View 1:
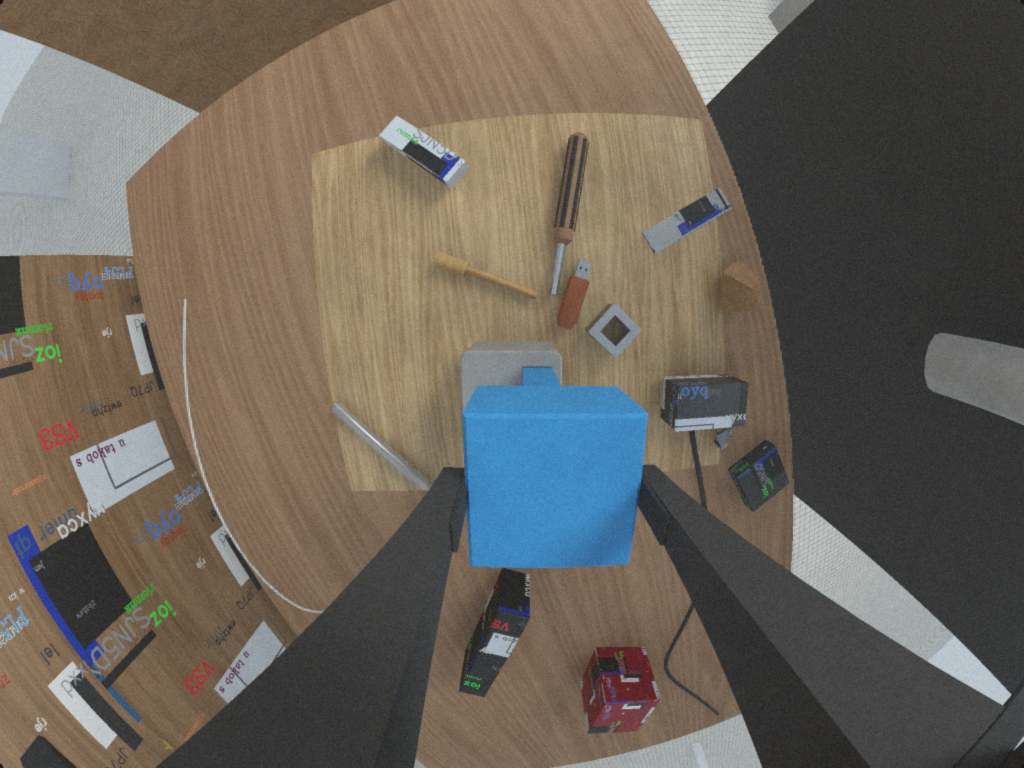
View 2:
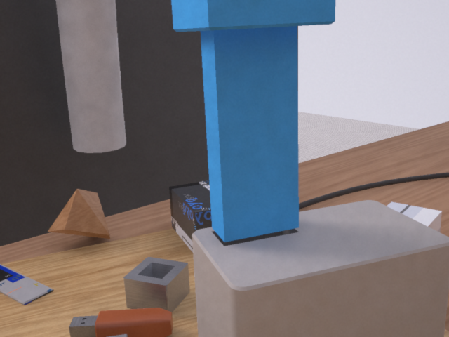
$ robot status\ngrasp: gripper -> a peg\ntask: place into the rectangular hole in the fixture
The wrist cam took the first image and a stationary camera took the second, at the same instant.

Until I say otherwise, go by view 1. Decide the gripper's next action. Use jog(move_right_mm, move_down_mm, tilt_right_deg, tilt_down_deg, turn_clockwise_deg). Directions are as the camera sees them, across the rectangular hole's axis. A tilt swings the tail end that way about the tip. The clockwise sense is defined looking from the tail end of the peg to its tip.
jog(-0.1, -0.1, 0, 1, 0)
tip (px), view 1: (537, 397)
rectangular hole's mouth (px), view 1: (536, 396)
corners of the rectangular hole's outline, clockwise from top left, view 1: (522, 366), (552, 366), (550, 425), (522, 425)
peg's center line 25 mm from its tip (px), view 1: (539, 409)
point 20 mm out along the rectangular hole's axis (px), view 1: (538, 406)
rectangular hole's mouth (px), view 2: (254, 231)
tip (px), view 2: (255, 227)
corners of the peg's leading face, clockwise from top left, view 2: (212, 228), (282, 215), (298, 227), (224, 242)
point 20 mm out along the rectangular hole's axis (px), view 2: (253, 186)
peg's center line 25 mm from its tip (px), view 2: (253, 170)
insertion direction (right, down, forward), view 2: [0.04, 0.96, 0.28]
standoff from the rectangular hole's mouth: 1.7 mm
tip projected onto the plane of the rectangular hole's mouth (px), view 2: (255, 231)
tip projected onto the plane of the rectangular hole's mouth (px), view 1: (537, 396)
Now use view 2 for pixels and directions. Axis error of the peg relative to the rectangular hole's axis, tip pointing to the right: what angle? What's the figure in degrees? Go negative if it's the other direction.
1
